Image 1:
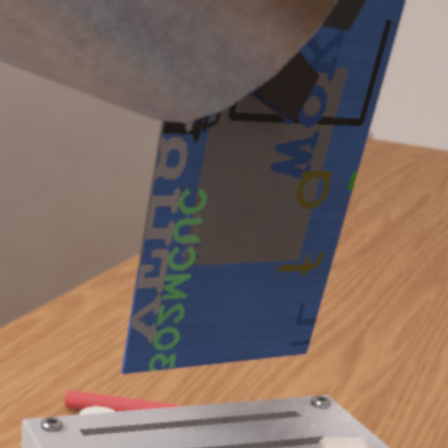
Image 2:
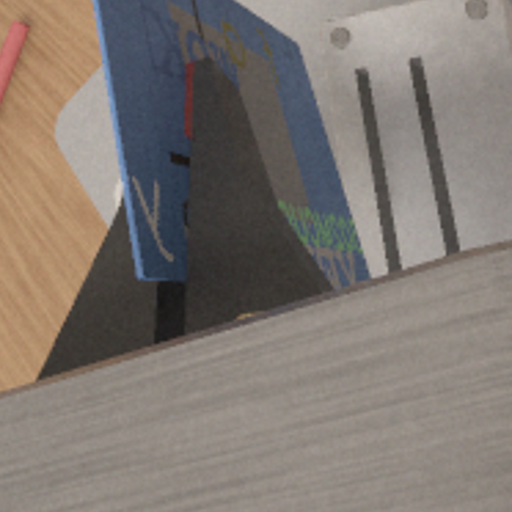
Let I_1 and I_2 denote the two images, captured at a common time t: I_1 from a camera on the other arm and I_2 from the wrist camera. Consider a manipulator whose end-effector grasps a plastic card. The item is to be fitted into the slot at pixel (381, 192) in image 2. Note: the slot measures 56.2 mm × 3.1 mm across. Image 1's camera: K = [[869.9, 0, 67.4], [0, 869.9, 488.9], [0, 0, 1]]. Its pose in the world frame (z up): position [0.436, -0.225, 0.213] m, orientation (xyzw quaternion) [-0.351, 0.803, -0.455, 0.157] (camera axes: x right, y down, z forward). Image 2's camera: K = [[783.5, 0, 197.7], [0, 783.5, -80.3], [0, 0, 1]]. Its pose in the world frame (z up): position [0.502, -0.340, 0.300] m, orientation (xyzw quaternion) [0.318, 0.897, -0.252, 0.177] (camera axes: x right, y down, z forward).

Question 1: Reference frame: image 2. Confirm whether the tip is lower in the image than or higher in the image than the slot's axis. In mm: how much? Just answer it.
higher, 4.7 mm
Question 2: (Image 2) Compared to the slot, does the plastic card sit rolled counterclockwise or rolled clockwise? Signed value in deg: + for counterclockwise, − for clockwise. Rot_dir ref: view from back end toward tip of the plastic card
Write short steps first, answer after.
Across its tip, its midline runs from (298,50) to (370,282)
Matched to the slot, that would run from (317,44) to (348,286)
So it's rolled about 11° counterclockwise
So: 11
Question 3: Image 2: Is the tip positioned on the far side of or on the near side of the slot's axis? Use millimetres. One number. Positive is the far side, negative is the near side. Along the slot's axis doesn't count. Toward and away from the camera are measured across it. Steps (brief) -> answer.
Image 2: tip at (331,157), slot at (381,192)
Image 1: tip at (219,363), slot at (194,422)
Let g be the gap along the axis, d the offset away from image 2's camera, and s the offset downward in image 2
s ≈ -4.7 mm
In image 2 it looks 11.3 mm out along the axis: 0.28 g + 0.96 d + 0.04 s = 11.3
In image 1 it looks 14.7 mm out along the axis: 0.89 g + 0.45 d - 0.06 s = 14.7
Solving: g = 11.9 mm, d = 8.5 mm
So: 8.5
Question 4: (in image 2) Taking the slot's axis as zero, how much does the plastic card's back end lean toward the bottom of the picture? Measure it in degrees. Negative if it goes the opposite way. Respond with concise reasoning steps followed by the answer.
Tip at (331,157)
50 mm back along its center line: (228,112)
If it were straight, that would be at (229,128)
The difference has a component of 15.0 px toward the top of the picture
At about 6.18 px/mm, that's 15.0 / 6.18 = 2.4 mm
Its back end leans asin(2.4 / 50) = 3° that way, so its tip points toward the bottom of the picture
So: -3
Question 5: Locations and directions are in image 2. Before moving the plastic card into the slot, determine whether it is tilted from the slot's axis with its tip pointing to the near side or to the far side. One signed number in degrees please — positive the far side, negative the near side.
-1
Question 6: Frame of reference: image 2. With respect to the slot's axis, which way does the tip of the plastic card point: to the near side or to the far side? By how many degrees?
near side, 1 degree
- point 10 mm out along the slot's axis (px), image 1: (200,384)
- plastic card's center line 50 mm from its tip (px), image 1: (269,140)
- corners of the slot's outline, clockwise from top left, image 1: (79,429), (295,410), (302,416), (83,435)
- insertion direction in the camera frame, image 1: [-0.07, 0.84, 0.54]
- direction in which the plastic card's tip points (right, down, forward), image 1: [-0.12, 0.85, 0.52]
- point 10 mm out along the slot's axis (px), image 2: (368,189)
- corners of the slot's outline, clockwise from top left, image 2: (354,69), (367,66), (413,334), (398,334)
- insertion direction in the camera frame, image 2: [0.48, 0.34, 0.81]
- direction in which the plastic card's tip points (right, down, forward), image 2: [0.48, 0.39, 0.79]
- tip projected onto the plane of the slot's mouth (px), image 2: (349,162)
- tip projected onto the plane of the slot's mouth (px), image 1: (211,408)
